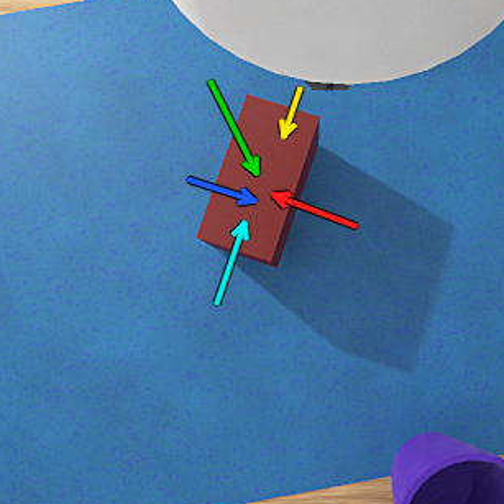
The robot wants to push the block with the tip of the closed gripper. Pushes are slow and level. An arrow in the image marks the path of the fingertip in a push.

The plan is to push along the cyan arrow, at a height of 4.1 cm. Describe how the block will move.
It slides along with almost no turn.
